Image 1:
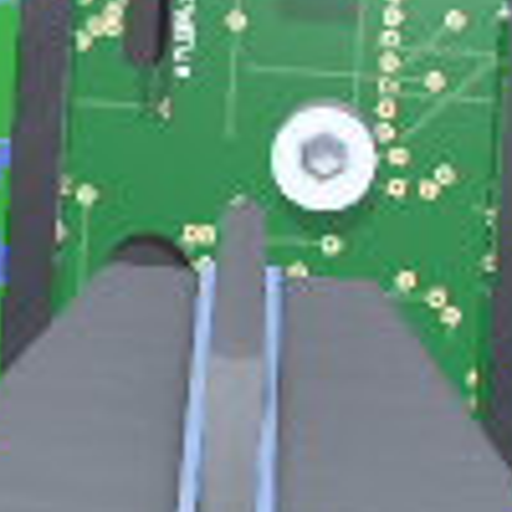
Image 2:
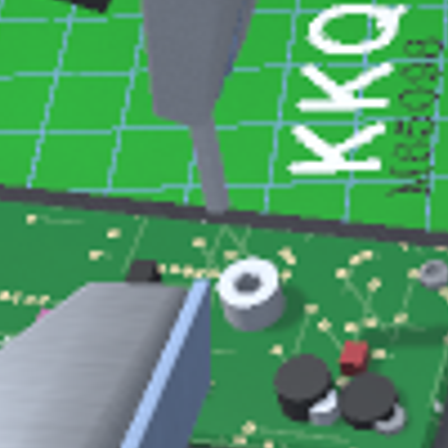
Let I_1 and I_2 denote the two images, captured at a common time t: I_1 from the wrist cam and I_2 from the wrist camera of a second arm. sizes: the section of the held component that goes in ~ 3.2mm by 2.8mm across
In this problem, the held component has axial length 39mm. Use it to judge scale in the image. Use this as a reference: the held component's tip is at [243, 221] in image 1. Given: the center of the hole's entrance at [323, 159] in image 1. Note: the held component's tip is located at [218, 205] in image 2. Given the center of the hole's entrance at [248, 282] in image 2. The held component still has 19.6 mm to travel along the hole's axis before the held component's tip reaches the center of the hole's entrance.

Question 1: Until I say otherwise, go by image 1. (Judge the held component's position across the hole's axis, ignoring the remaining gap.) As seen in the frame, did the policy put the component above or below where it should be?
Below
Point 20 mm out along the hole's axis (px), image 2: [220, 174]
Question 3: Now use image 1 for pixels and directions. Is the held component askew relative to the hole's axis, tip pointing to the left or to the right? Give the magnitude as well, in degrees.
Left, 3.4 deg
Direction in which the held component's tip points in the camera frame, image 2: [0.03, 0.78, 0.62]
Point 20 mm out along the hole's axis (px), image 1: [311, 211]
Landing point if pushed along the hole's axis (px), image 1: [263, 169]
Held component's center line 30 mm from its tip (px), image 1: [236, 343]
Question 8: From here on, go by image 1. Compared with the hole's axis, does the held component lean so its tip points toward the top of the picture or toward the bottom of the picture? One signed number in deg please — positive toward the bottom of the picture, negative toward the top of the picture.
-0.9
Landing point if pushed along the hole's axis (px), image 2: [245, 310]
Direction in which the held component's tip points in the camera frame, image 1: [0.01, -0.05, 1.00]
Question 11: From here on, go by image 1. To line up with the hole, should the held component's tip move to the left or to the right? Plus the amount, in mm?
Right, 4.3 mm
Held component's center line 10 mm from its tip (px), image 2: [205, 144]
